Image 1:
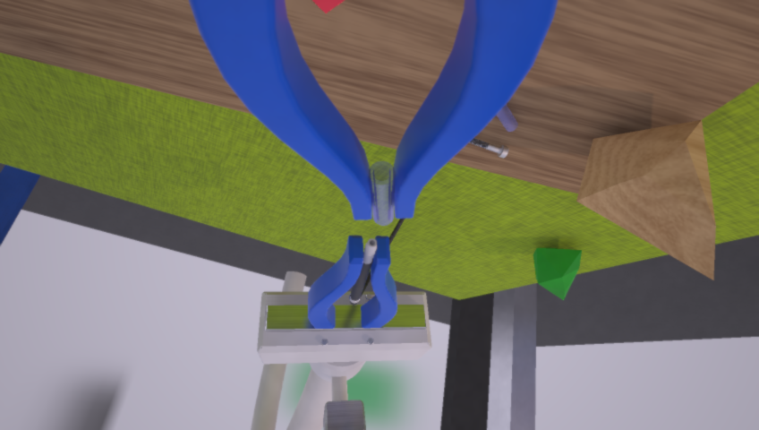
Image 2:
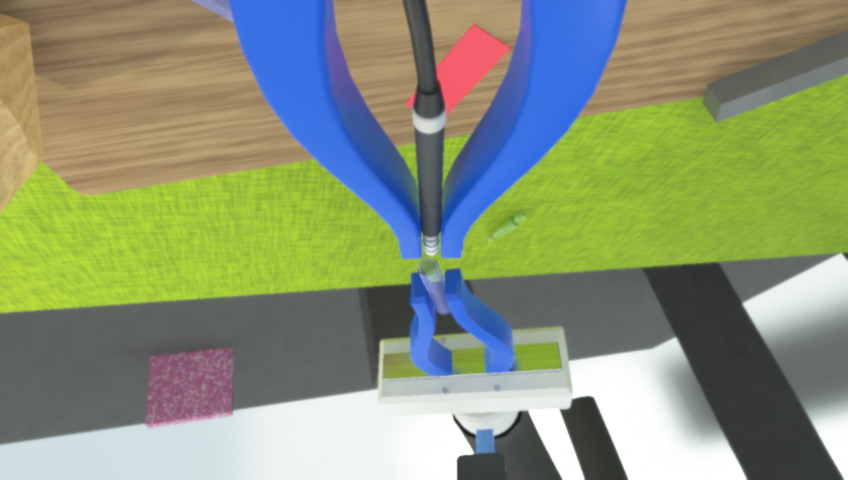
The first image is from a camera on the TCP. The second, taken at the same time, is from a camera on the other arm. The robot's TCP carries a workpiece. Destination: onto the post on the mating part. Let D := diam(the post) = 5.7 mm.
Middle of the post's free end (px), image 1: (372, 242)
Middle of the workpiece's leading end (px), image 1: (383, 216)
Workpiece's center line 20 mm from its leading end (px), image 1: (382, 198)
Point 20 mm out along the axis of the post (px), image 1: (378, 222)
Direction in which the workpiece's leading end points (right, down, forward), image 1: [0.02, 0.35, 0.94]
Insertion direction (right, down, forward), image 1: [-0.15, 0.49, 0.86]
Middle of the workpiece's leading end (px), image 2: (427, 266)
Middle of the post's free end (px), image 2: (431, 249)
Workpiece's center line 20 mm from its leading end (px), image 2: (436, 286)
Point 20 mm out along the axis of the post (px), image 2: (431, 267)
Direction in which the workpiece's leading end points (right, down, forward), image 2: [-0.20, -0.51, -0.84]
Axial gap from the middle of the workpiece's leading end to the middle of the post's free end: 23.3 mm
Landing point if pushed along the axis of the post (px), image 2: (426, 246)
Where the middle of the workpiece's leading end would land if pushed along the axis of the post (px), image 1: (375, 239)

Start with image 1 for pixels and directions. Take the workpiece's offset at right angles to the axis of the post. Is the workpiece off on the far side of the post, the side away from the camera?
Yes

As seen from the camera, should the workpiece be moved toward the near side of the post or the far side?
near

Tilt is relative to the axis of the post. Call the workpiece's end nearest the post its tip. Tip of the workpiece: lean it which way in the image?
Left

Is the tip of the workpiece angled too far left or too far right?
Too far right

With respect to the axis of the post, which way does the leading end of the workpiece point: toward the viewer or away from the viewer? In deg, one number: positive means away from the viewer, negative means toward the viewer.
12

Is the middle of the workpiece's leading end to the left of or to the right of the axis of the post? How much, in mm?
1.1 mm right
